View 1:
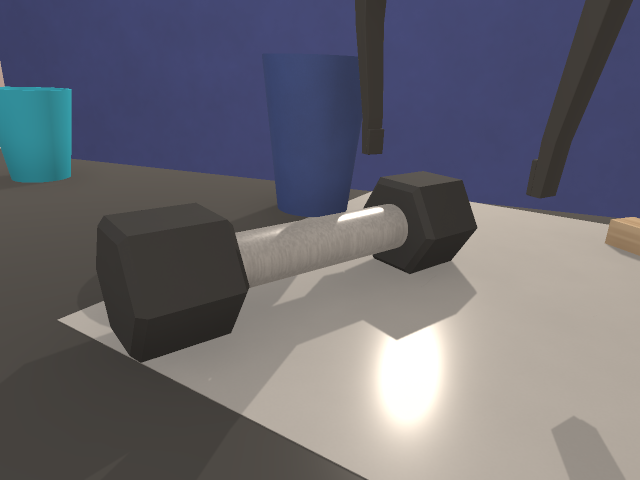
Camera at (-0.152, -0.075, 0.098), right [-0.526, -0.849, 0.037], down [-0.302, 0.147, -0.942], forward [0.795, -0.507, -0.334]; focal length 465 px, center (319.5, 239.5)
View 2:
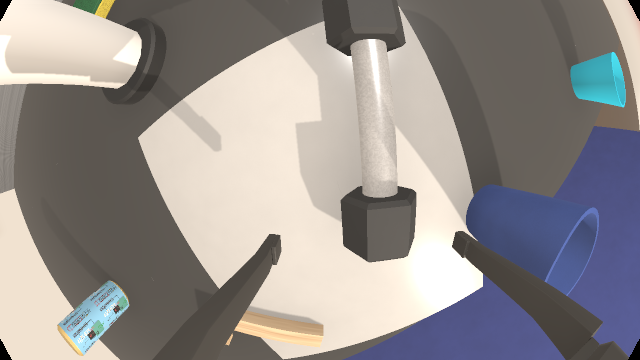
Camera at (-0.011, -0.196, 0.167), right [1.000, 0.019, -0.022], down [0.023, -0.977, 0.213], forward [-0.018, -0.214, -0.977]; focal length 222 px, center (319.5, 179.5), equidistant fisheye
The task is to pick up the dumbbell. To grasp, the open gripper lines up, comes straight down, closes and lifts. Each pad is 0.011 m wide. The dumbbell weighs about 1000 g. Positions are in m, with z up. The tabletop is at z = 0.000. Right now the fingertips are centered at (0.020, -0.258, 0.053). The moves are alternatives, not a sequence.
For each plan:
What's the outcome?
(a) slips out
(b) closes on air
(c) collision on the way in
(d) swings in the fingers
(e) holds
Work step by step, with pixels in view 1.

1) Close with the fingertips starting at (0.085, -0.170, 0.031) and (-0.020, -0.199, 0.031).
Open fingertips: (236, 199) and (401, 252)
Their height above the table: 0.031 m
Way in: clear.
The fingers overlap it by 0.004 m from their tips.
They meet a corner or a slope.
That's too steep for friction to hold.
Answer: a

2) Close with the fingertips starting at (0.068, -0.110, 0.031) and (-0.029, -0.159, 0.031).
Open fingertips: (127, 221) and (331, 279)
Their height above the table: 0.031 m
Way in: clear.
The fingers overlap it by 0.016 m from their tips.
They meet a corner or a slope.
That's too steep for friction to hold.
Answer: a

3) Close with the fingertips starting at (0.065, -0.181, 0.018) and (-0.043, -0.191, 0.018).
Open fingertips: (270, 229) and (423, 309)
Their height above the table: 0.018 m
Way in: clear.
The fingers overlap it by 0.018 m from their tips.
Width at the pads: 0.023 m
Once gripped, the pads press on it head-on.
Weight: about 1000 g
Center of mass: (317, 243), 0.001 m horizontally from the middle of where it's gripped
The pads can hold that.
Answer: e
